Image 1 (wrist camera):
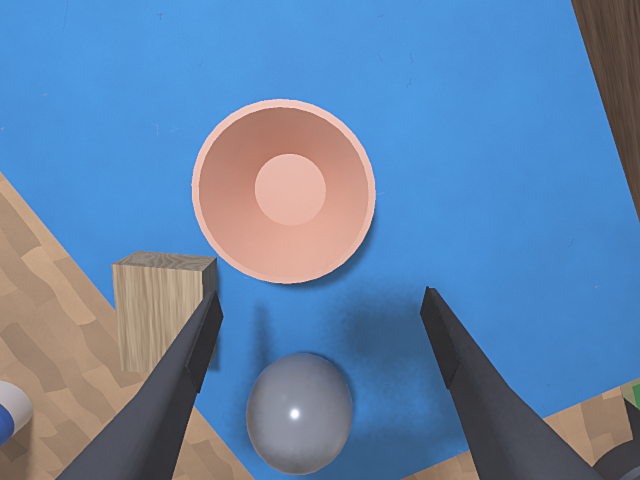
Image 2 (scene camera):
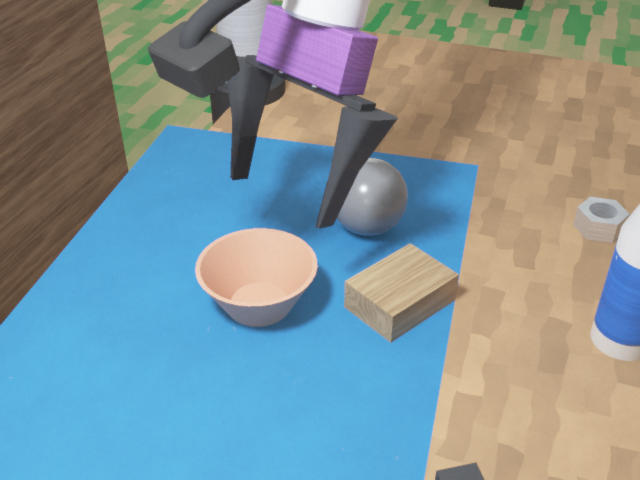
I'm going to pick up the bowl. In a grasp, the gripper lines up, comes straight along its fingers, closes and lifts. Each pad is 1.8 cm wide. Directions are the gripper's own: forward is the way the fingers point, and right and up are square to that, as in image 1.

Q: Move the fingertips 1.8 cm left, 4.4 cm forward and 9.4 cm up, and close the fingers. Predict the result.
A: The fingers miss it, and close on air.

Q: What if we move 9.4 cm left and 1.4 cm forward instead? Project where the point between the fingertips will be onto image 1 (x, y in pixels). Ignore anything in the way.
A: (131, 284)

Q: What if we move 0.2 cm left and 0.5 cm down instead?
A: (317, 309)
